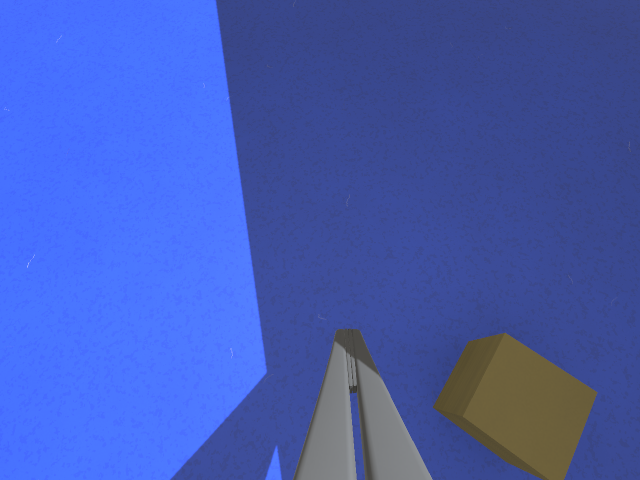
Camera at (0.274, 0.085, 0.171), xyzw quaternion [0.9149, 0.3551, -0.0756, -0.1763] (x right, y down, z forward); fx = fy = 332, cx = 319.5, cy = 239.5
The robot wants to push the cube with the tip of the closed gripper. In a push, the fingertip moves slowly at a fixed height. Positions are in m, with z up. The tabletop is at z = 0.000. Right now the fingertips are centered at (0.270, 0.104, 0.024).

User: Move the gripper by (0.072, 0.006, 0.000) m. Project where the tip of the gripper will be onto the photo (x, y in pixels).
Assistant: (503, 454)

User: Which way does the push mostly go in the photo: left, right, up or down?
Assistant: right

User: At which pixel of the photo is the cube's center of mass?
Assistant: (505, 400)

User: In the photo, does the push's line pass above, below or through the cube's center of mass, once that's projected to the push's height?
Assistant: Below it

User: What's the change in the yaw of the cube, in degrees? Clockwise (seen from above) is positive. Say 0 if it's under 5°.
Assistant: -48

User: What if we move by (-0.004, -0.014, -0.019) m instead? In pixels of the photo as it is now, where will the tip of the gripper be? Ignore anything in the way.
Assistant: (318, 354)

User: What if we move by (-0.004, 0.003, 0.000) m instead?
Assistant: (345, 321)
